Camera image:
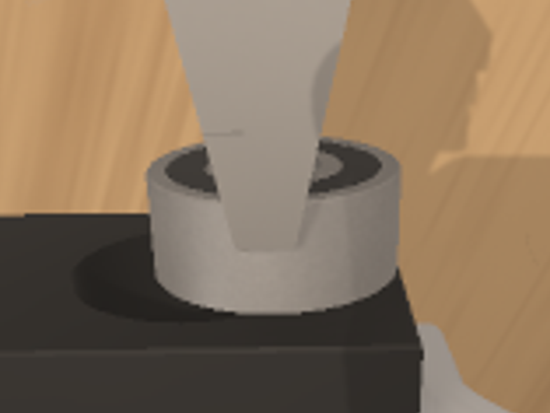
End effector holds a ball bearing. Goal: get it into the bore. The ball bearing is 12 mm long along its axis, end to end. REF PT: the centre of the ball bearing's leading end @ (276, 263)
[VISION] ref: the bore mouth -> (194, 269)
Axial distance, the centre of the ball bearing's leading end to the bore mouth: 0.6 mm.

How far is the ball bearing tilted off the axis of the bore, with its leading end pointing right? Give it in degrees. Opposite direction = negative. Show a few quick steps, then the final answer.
Leading end at (276, 263)
10 mm back along its center line: (274, 183)
If it were straight, that would be at (274, 183)
The difference has a component of 0.6 px left
At about 8.58 px/mm, that's 0.6 / 8.58 = 0.1 mm
Its tail end leans asin(0.1 / 10) = 1° that way, so its leading end points right
Answer: 1
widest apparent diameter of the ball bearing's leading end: 242 px
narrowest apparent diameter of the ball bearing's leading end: 89 px
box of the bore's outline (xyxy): [69, 227, 315, 322]
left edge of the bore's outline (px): (70, 274)
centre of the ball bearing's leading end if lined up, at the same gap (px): (193, 264)
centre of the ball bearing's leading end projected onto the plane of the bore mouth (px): (276, 268)
